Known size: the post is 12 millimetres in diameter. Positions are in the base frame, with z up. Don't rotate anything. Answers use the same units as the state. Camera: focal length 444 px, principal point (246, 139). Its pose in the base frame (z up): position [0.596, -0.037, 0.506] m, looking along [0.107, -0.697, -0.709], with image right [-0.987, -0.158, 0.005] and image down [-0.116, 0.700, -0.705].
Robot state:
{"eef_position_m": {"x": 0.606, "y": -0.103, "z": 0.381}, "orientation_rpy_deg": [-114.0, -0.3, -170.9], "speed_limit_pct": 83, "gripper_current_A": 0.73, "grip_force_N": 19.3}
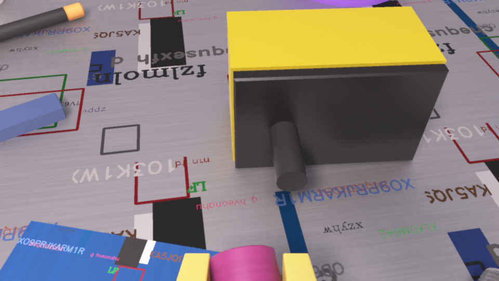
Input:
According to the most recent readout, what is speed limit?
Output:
83%
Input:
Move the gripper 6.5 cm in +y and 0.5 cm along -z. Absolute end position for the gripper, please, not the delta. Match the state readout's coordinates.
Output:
{"x": 0.606, "y": -0.038, "z": 0.376}
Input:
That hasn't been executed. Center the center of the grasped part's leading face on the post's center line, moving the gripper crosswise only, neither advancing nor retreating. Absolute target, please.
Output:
{"x": 0.586, "y": -0.108, "z": 0.373}
